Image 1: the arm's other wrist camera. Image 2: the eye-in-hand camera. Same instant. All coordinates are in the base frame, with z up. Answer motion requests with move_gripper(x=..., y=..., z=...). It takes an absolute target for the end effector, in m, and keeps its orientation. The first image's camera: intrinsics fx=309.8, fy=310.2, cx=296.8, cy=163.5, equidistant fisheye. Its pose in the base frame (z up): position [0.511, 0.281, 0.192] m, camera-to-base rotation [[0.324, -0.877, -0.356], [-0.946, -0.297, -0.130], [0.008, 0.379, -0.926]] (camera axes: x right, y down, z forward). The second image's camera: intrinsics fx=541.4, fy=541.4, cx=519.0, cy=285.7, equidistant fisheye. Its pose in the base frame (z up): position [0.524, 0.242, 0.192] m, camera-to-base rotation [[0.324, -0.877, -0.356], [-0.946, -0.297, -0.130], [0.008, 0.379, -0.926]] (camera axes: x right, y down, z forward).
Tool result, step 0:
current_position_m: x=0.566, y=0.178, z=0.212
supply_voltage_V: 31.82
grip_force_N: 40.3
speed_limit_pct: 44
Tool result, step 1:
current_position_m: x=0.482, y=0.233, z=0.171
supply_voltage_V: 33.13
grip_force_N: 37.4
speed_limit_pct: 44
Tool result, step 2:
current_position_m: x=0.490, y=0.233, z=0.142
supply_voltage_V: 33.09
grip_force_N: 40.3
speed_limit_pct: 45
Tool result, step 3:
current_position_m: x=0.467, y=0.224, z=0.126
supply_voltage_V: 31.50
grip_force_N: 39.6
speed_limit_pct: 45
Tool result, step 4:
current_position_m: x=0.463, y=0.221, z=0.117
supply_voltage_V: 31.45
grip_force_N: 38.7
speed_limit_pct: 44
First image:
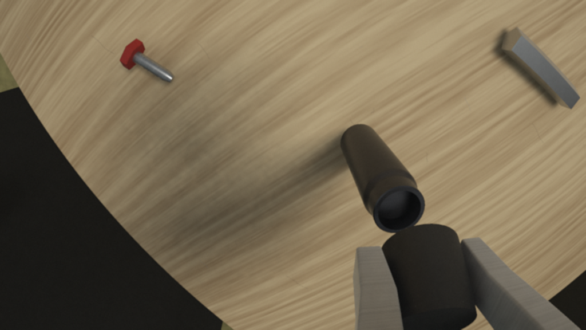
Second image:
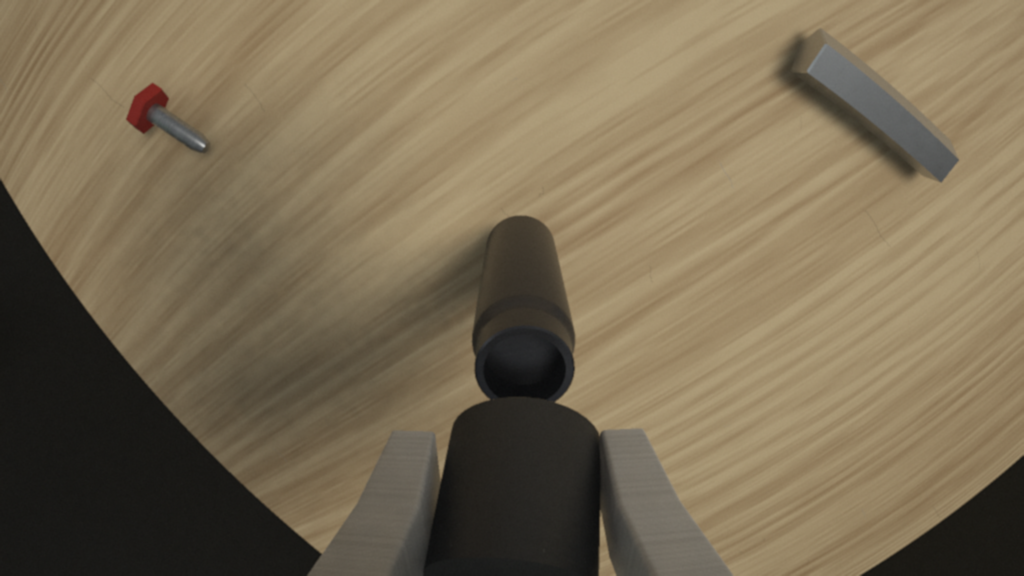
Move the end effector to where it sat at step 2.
move_gripper(x=0.490, y=0.233, z=0.142)
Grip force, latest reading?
38.7 N
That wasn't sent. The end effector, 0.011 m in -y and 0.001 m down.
move_gripper(x=0.463, y=0.210, z=0.116)
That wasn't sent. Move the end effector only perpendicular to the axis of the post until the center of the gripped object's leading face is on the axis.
move_gripper(x=0.463, y=0.221, z=0.117)
